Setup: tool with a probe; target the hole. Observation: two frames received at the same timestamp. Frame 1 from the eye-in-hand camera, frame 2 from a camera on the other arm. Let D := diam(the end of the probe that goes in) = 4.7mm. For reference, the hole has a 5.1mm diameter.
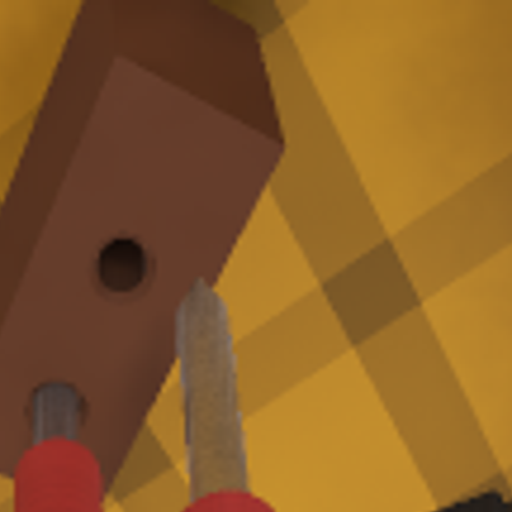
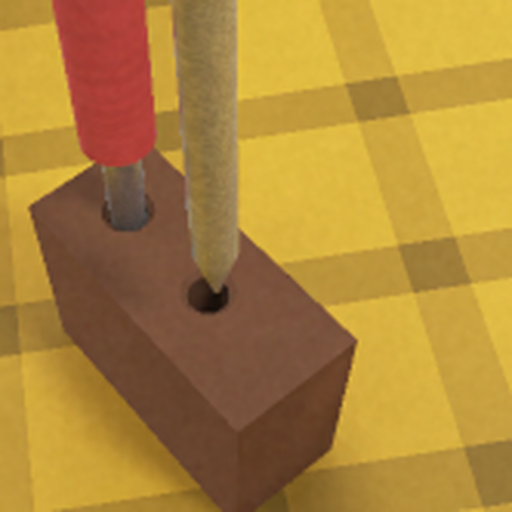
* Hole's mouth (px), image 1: (122, 269)
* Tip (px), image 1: (198, 280)
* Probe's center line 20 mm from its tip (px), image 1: (210, 394)
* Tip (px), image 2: (216, 289)
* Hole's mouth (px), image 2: (208, 291)
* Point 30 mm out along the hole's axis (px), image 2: (203, 117)
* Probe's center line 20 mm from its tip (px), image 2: (210, 160)
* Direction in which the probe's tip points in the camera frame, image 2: [0.09, 0.51, 0.86]
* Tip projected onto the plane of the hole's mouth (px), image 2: (217, 347)
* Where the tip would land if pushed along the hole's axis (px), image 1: (189, 222)
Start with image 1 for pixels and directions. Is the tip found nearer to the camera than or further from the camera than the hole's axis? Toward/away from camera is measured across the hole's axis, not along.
Nearer
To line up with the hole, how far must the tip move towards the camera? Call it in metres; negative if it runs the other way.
-0.0030
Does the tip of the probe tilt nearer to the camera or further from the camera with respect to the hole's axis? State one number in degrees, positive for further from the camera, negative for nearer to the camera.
-1
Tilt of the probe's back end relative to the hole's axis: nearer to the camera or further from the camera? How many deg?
1° further
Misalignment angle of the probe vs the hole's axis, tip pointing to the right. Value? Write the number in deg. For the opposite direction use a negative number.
1
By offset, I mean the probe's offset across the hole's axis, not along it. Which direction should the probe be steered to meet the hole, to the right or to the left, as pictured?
It should be steered to the left.
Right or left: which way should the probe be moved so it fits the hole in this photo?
left
